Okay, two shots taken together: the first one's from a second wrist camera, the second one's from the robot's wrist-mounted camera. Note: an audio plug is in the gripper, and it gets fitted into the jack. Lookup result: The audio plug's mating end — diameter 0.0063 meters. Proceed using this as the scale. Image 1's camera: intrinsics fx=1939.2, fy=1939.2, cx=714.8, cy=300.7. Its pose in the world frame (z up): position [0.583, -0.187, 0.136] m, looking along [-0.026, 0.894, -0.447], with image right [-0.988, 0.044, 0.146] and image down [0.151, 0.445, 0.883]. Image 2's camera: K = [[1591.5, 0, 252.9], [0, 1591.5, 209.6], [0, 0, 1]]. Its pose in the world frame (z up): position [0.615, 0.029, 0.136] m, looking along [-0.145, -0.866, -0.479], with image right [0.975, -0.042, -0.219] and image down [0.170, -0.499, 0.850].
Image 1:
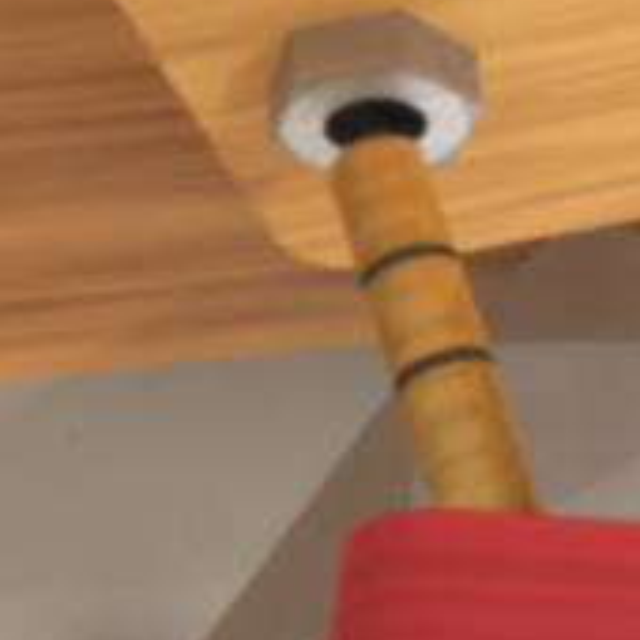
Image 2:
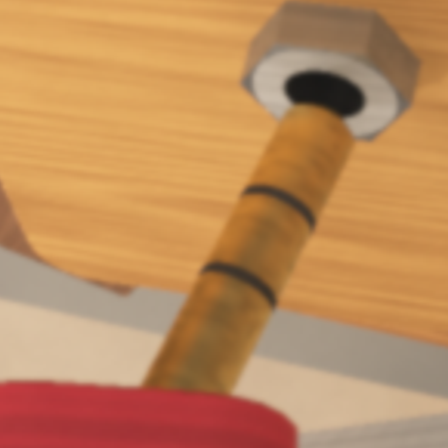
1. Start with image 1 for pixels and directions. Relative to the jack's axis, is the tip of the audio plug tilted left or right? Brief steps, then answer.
Tip at (371, 153)
20 mm back along its center line: (459, 422)
If it were straight, that would be at (393, 433)
The difference has a component of 66.6 px right
At about 16.67 px/mm, that's 66.6 / 16.67 = 4.0 mm
Its back end leans asin(4.0 / 20) = 12° that way, so its tip points left
Answer: Left
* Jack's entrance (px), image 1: (376, 126)
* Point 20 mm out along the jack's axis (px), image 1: (398, 401)
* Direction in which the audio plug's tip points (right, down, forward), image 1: [-0.34, -0.85, 0.40]
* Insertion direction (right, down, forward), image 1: [-0.15, -0.88, 0.45]
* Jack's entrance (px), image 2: (324, 94)
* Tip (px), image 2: (323, 122)
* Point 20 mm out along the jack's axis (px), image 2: (272, 311)
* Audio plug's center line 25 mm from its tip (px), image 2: (191, 379)
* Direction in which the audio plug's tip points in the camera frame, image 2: [0.41, -0.78, 0.47]
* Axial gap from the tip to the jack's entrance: 2.3 mm
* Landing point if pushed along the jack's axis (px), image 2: (329, 98)
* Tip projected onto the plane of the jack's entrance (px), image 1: (369, 122)
